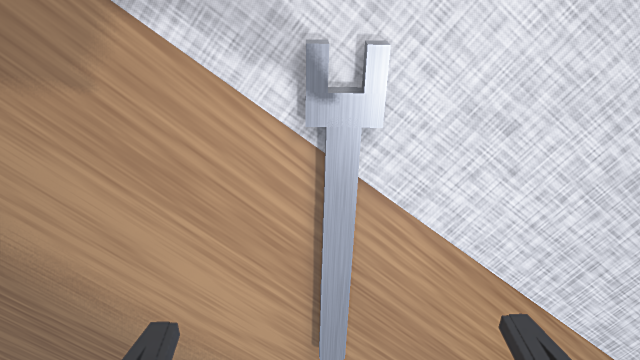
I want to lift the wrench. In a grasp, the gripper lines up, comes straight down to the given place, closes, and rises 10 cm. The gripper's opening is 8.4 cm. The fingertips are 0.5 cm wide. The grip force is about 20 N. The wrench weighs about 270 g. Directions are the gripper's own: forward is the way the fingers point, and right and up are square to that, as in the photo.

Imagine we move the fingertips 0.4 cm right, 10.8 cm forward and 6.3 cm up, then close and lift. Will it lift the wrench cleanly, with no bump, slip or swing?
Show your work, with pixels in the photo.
Open fingertips: (233, 13) and (436, 12)
Their height above the table: 0.6 cm
Way in: clear.
Between the pads: nothing. They close 0.9 cm to the side of it.
Answer: No
